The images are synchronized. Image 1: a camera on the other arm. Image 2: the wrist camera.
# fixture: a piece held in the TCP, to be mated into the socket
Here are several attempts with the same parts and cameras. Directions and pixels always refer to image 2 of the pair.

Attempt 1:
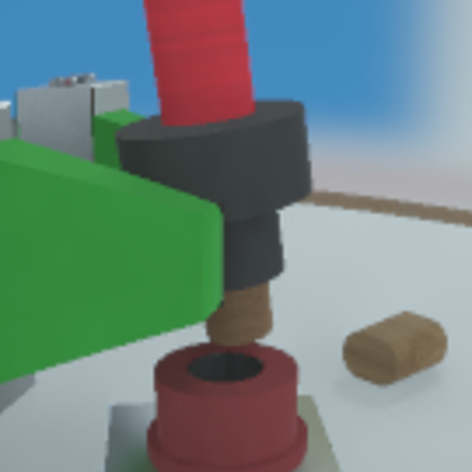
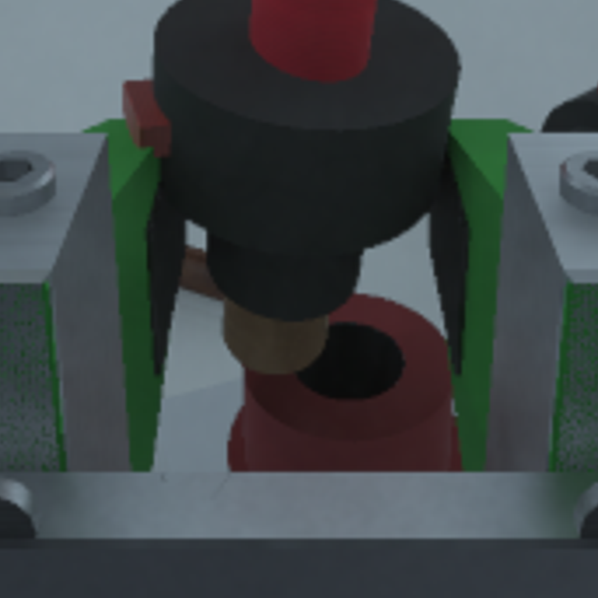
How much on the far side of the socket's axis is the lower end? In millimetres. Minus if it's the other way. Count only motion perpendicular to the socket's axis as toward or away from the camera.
0.1
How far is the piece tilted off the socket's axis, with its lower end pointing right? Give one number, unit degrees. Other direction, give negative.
-6
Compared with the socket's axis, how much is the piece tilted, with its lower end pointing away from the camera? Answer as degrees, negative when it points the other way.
6
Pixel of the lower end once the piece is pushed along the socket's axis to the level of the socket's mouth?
(274, 358)

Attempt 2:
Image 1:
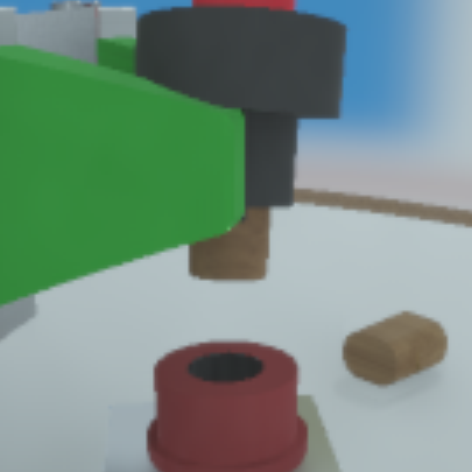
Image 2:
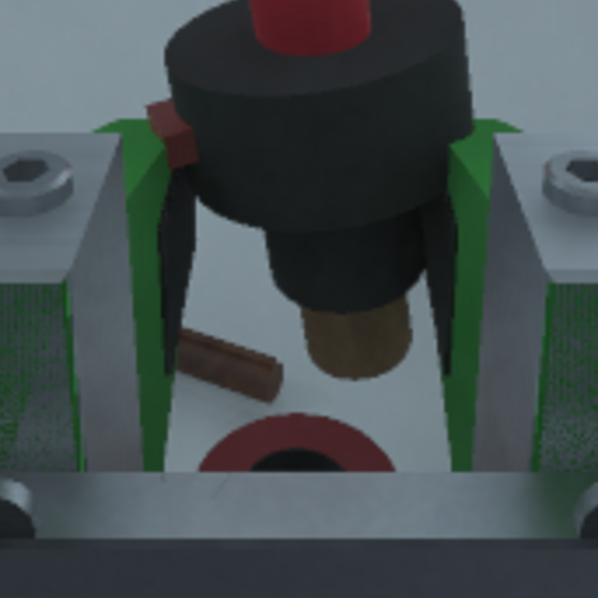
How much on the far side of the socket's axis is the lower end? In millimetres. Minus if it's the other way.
2.9
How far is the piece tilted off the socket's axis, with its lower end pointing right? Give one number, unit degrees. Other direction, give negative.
8
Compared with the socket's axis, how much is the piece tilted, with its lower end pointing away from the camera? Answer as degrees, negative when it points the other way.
0
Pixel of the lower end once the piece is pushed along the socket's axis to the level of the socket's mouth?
(357, 473)

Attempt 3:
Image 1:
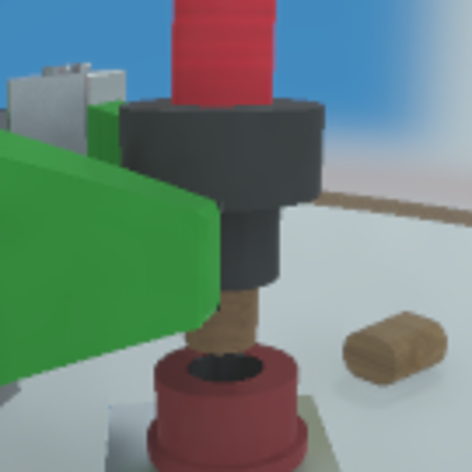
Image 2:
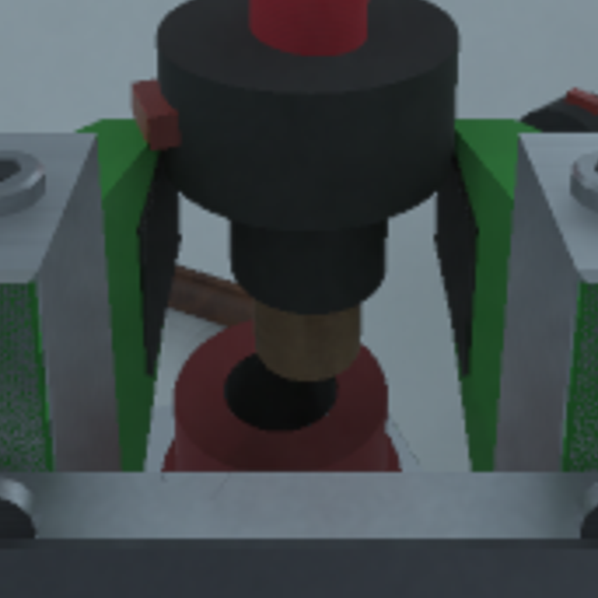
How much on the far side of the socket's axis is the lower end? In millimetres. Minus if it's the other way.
0.1
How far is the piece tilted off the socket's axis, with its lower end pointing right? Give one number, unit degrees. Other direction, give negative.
0
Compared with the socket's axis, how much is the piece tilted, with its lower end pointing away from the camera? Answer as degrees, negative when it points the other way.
-1
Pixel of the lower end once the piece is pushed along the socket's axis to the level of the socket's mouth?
(307, 386)

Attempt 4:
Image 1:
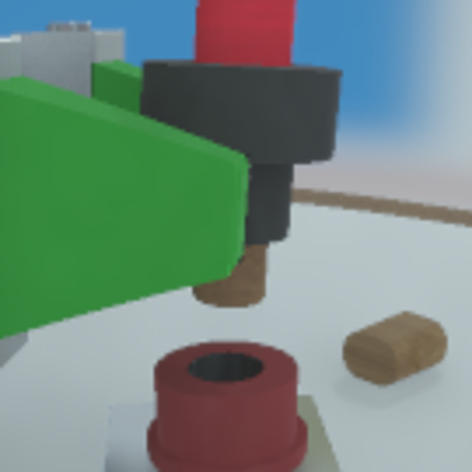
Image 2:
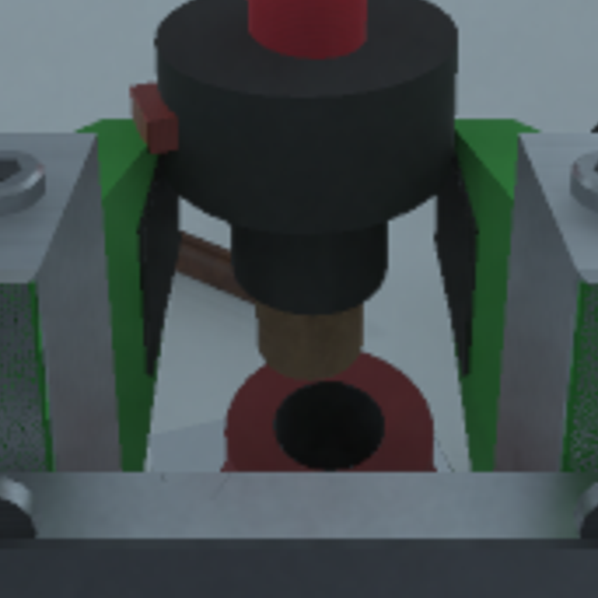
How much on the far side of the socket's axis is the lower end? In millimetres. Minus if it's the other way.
0.2
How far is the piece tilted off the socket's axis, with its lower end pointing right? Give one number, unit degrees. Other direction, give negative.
0
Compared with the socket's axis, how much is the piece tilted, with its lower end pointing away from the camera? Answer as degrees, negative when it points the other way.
-3
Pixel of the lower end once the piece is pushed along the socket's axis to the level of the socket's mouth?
(310, 422)

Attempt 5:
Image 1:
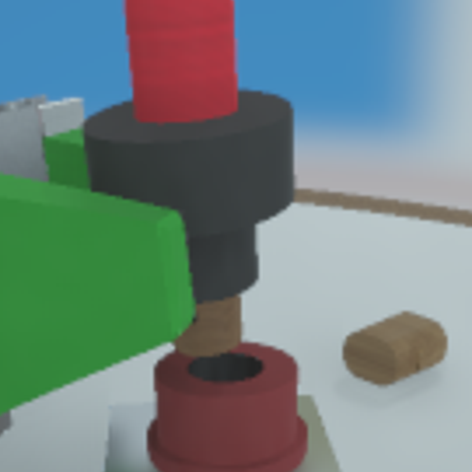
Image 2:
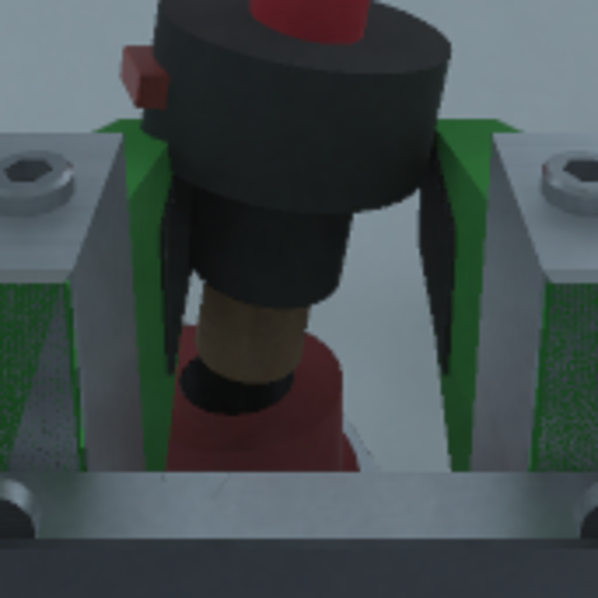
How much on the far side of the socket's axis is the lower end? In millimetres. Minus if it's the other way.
-2.9
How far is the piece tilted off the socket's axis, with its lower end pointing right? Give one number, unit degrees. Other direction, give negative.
-10
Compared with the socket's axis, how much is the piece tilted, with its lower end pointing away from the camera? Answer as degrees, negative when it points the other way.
1
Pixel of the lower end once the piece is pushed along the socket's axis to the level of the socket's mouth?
(248, 392)
